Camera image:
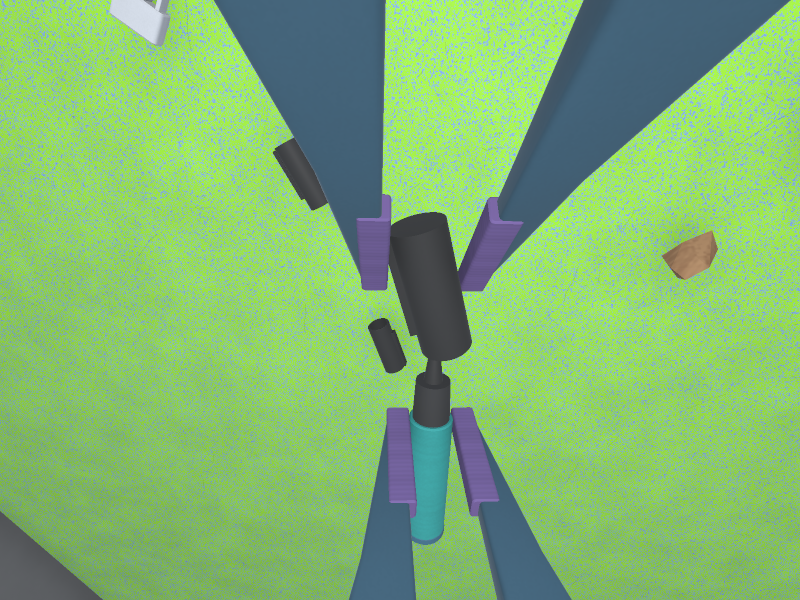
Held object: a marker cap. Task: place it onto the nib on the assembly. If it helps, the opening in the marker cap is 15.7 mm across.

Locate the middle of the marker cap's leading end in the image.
(446, 344)

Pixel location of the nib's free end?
(434, 354)

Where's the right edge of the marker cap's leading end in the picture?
(472, 341)

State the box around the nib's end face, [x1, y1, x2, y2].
[428, 351, 440, 357]

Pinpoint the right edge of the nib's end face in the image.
(440, 354)

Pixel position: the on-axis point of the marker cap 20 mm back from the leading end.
(434, 298)

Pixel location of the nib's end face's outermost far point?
(435, 351)

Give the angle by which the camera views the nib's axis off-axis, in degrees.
63

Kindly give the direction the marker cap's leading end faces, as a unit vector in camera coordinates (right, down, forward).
[0.25, 0.84, 0.49]

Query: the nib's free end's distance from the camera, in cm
14.3 cm

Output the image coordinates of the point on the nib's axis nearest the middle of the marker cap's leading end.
(435, 346)

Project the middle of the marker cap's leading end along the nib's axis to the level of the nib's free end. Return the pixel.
(445, 352)

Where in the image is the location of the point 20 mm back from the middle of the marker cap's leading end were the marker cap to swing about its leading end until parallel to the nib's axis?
(450, 292)

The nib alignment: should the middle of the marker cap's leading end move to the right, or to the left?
left

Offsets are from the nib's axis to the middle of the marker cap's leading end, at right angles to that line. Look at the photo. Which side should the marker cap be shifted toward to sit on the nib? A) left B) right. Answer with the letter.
A

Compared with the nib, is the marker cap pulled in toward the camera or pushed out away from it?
Pushed out

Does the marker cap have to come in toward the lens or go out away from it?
in

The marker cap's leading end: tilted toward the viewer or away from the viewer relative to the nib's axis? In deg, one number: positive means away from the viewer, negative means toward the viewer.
13

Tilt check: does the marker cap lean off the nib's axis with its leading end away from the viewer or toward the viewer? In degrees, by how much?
13 deg away

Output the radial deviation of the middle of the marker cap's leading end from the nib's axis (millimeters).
4.5
